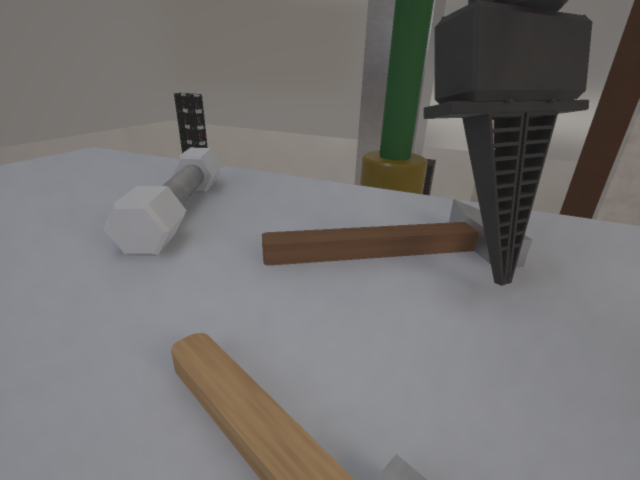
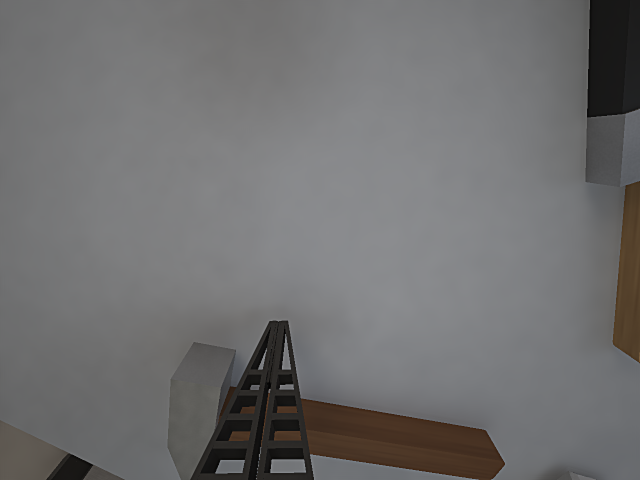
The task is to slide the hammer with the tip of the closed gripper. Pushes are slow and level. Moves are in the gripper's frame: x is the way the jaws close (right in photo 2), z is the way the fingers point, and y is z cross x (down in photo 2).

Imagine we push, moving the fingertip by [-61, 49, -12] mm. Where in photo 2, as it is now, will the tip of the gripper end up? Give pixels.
[173, 399]

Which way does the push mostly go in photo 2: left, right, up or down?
left

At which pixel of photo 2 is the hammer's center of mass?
[220, 413]

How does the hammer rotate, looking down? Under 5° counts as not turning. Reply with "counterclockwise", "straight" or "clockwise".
counterclockwise
